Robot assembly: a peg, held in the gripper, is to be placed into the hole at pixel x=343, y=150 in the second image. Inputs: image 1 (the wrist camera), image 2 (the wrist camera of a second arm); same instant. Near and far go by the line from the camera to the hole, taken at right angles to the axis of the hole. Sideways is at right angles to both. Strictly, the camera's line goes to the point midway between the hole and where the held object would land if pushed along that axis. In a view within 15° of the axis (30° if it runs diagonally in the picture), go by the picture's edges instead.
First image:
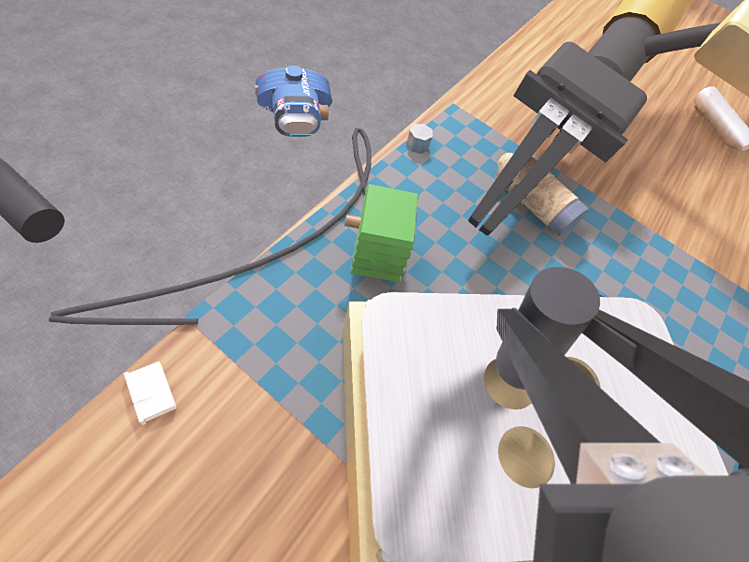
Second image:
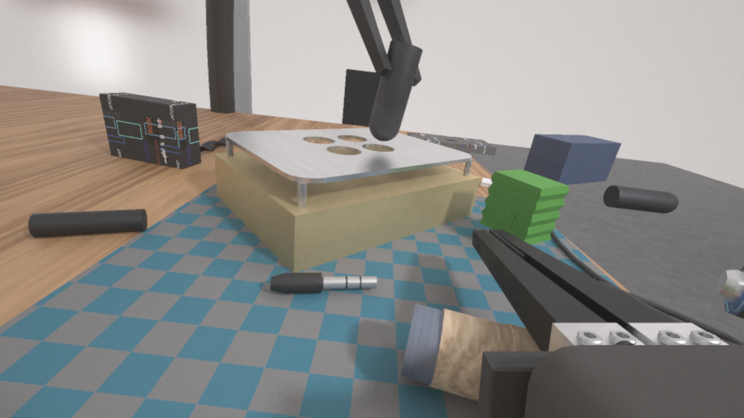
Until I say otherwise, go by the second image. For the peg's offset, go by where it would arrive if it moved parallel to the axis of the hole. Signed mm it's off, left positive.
-26.9 mm
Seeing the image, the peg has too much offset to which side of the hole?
The right
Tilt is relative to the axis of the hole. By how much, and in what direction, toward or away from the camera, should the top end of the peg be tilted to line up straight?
3° toward the camera
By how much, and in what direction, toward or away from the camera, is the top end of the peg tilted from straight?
3° away from the camera
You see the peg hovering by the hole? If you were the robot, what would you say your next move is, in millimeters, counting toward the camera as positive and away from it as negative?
+19.8 mm
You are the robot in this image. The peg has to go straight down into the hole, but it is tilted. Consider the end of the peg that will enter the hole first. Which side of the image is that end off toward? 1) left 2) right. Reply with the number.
1
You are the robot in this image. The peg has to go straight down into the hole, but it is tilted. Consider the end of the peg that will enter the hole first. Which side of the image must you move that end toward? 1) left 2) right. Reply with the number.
2
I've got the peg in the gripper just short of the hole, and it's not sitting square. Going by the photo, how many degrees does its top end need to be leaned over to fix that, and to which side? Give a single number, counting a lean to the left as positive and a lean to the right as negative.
9°
